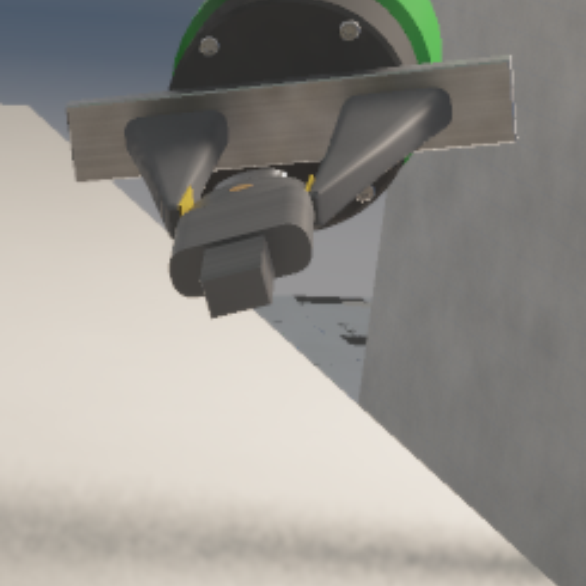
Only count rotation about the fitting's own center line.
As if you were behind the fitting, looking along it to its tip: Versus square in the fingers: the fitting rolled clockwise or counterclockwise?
Clockwise
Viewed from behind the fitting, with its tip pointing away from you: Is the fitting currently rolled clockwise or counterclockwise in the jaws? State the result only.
Clockwise
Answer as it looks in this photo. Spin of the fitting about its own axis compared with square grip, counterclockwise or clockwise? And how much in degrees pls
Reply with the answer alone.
9° counterclockwise
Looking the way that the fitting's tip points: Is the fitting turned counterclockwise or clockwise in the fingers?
Clockwise
